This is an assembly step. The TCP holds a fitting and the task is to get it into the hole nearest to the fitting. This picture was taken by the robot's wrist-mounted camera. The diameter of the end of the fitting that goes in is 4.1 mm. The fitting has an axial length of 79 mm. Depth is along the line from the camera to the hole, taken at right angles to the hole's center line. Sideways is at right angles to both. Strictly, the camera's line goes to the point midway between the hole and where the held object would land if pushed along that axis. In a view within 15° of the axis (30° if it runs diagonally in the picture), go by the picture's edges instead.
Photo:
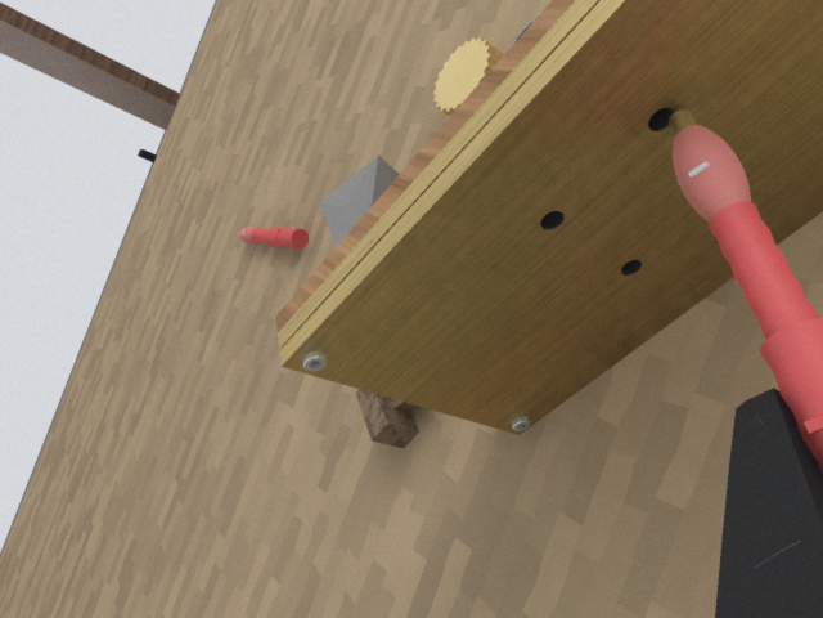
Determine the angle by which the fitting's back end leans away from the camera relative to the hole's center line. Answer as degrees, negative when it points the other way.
1

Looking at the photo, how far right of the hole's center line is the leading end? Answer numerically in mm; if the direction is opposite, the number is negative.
2

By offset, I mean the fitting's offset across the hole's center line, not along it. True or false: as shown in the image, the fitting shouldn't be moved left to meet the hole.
False

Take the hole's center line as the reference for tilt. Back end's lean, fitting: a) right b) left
b

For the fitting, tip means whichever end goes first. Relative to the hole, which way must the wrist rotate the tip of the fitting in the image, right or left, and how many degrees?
Left, 8 degrees

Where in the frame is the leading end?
(679, 118)

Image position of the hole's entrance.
(661, 119)

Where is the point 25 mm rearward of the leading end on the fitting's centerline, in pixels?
(733, 218)

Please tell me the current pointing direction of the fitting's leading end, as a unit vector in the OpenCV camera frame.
[-0.13, -0.81, 0.57]

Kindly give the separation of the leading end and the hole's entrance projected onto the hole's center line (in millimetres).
1

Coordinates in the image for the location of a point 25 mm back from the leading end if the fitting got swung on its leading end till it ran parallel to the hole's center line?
(750, 204)

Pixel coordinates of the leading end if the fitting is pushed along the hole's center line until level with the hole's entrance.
(675, 114)

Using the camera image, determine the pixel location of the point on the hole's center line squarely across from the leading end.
(664, 123)
